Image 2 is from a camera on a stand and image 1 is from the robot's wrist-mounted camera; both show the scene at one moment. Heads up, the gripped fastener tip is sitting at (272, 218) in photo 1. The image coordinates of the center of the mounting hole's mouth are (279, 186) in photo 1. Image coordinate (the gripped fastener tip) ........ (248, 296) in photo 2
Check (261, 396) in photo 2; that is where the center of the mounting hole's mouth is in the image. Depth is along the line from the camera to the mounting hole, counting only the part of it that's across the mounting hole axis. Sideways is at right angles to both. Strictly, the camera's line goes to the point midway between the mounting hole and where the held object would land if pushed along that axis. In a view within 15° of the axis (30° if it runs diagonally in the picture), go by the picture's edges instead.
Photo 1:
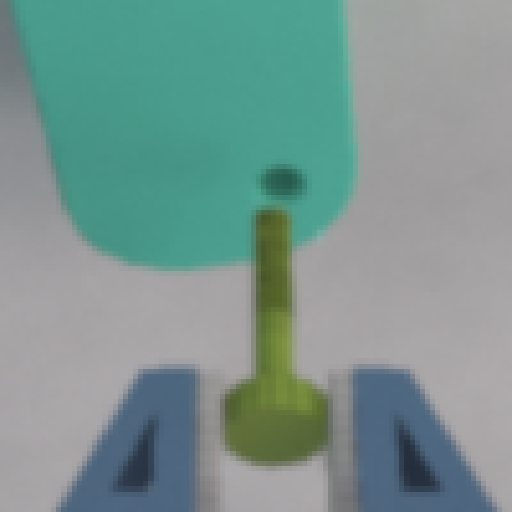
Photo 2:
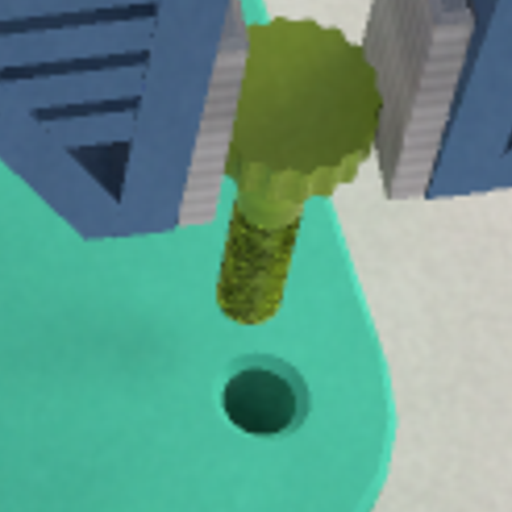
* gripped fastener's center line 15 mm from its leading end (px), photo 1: (273, 339)
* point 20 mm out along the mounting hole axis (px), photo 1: (301, 334)
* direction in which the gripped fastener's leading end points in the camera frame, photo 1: [0.00, -0.72, 0.70]
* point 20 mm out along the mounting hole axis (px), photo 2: (324, 239)
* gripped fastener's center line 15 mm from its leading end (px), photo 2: (273, 184)
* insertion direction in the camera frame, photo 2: [-0.06, 0.48, 0.88]
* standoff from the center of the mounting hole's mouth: 7.4 mm
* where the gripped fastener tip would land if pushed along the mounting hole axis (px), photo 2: (226, 353)
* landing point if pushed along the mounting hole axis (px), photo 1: (264, 166)

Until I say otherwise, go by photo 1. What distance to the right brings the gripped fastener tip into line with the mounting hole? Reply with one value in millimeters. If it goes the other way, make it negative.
+1.2

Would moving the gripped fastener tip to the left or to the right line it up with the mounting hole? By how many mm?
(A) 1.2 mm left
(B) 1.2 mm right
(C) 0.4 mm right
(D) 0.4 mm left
B

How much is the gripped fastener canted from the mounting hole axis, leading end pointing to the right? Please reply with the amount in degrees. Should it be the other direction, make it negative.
+5

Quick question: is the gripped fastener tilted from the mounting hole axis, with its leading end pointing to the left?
no

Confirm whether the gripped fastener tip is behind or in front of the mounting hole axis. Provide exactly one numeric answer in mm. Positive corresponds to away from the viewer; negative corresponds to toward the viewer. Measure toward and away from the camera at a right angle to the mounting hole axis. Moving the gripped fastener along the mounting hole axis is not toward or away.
-3.2

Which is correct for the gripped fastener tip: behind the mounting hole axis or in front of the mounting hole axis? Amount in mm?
3.2 mm in front
